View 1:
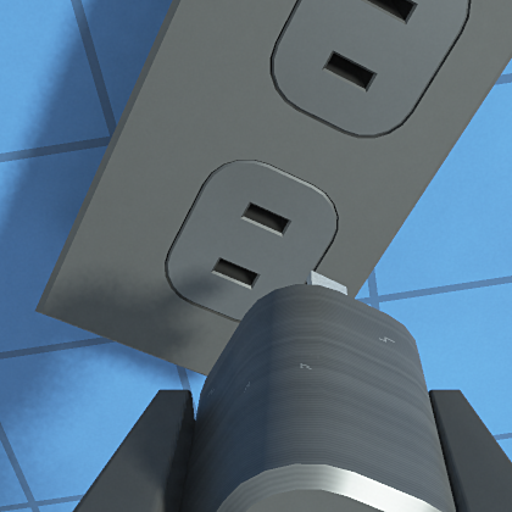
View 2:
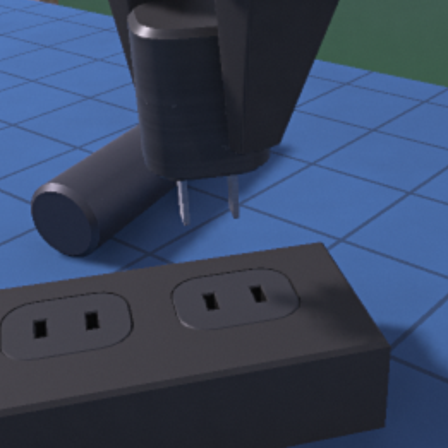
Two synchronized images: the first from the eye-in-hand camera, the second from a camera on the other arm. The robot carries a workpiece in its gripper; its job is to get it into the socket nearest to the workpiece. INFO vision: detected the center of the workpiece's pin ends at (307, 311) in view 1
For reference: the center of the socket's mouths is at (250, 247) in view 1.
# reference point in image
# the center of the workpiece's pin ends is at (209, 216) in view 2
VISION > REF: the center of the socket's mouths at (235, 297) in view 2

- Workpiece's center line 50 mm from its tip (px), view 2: (197, 20)
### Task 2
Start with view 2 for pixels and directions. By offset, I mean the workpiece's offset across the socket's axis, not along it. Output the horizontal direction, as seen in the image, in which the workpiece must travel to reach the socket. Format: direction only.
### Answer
right
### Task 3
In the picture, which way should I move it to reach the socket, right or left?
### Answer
right
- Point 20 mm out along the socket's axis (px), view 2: (231, 230)
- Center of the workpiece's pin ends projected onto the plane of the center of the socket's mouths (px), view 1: (302, 249)
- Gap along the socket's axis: 20.0 mm
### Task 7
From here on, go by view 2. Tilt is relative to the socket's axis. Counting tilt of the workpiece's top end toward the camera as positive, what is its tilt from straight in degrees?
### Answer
2°
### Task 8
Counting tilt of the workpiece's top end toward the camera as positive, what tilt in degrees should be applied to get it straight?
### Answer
-2°
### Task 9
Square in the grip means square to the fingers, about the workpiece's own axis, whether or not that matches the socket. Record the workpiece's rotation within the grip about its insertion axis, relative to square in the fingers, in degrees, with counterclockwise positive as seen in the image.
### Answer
-29°
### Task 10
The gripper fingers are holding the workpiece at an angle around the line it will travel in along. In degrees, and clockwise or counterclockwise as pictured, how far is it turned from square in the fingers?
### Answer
29 degrees, clockwise
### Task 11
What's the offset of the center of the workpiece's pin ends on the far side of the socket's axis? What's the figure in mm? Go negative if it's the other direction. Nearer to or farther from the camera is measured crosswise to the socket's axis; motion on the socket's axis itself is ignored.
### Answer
7.9
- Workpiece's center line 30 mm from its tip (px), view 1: (309, 442)
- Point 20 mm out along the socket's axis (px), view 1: (247, 308)
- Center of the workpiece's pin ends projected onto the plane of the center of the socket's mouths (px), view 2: (214, 282)
